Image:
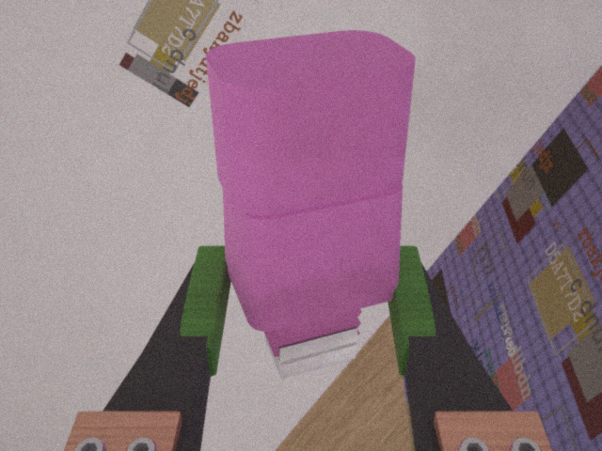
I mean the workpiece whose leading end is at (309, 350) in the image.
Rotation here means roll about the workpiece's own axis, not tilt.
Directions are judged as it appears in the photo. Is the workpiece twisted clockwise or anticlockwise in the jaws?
Anticlockwise
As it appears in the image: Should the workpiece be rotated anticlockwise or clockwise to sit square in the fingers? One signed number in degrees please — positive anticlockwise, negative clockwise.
-20
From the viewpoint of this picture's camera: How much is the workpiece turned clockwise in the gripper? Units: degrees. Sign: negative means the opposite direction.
-20
